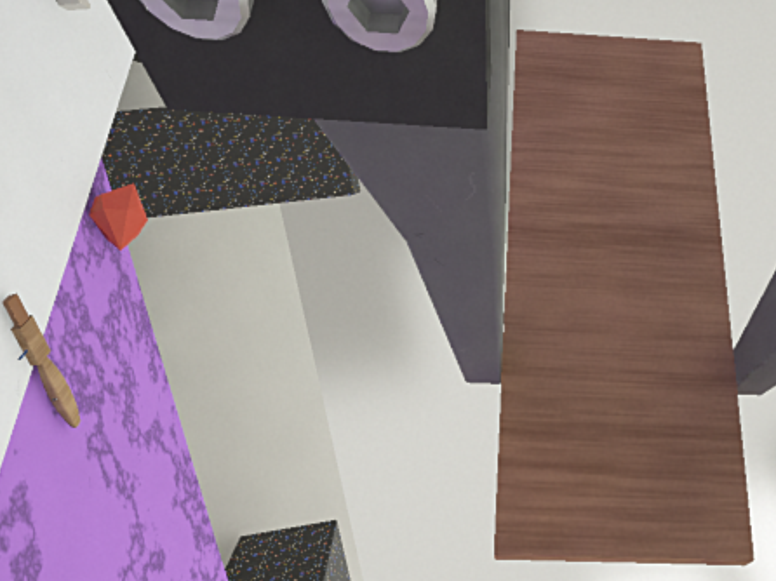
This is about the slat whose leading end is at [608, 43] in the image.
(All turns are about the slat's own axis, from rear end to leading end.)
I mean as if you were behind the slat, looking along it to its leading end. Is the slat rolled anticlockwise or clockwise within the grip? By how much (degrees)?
0 degrees
